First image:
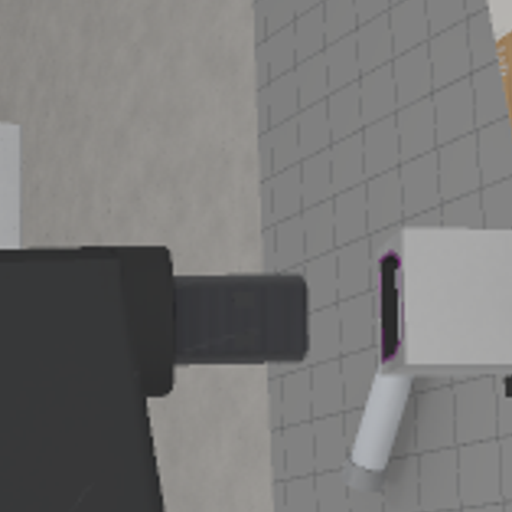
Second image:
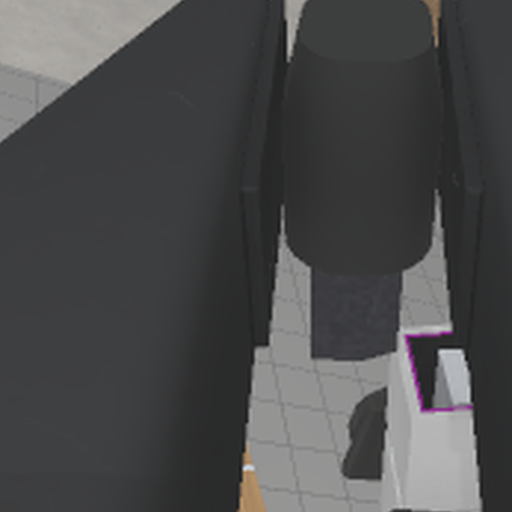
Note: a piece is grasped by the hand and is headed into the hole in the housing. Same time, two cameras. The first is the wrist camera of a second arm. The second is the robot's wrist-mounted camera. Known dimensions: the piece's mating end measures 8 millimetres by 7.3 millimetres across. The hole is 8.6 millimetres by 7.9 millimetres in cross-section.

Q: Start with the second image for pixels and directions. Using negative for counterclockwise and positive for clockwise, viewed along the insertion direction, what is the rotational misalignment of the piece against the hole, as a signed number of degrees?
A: +8°
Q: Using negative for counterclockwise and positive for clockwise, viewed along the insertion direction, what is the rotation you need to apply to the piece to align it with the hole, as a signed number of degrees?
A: -8°
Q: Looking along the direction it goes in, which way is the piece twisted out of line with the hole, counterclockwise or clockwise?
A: It's twisted 8° clockwise out of line.
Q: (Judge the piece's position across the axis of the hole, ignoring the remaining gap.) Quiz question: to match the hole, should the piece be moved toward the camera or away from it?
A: Away from it
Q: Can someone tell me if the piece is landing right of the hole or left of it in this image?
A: It's landing left of it.
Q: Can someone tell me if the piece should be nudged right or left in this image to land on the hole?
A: It should be nudged right.
